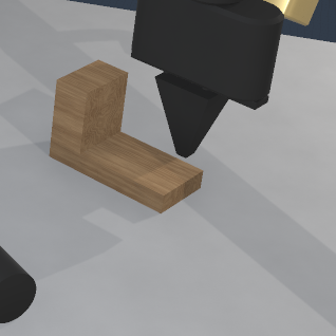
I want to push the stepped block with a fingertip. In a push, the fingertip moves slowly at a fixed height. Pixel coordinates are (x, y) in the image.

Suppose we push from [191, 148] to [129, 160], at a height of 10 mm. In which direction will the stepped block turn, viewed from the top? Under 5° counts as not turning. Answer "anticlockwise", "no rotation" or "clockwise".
clockwise
